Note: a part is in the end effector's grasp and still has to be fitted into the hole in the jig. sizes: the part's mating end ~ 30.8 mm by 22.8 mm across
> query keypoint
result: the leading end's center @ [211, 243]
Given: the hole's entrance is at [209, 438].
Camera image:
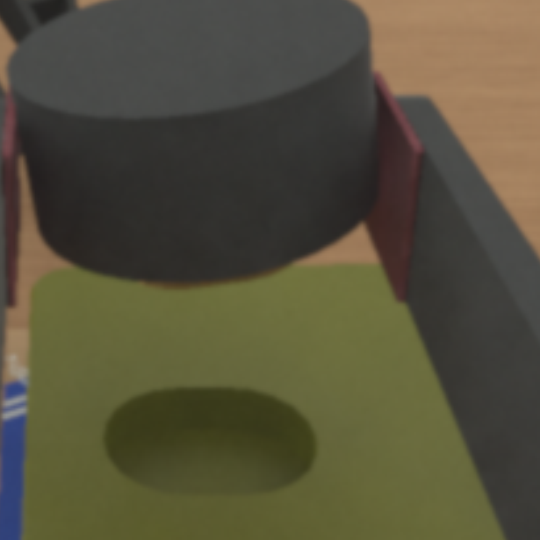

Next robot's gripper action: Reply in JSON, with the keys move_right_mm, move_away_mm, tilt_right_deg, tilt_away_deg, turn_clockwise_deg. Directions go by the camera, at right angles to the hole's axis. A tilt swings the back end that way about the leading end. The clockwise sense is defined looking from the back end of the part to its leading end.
{"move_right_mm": 1.1, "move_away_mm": -7.9, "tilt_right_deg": 8, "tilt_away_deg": 3, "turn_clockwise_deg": 0}
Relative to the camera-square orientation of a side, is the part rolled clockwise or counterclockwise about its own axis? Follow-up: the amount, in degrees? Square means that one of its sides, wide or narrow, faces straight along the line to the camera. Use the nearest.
counterclockwise, 2°
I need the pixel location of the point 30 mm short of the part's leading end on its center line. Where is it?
[188, 65]
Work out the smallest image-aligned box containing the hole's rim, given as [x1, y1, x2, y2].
[104, 387, 316, 495]
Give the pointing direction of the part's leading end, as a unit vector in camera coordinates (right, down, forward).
[0.15, 0.89, 0.43]
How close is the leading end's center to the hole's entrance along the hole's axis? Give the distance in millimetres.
30.1 mm
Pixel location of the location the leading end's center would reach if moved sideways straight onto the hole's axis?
[217, 272]
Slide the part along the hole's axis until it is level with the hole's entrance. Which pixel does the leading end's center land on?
[204, 405]
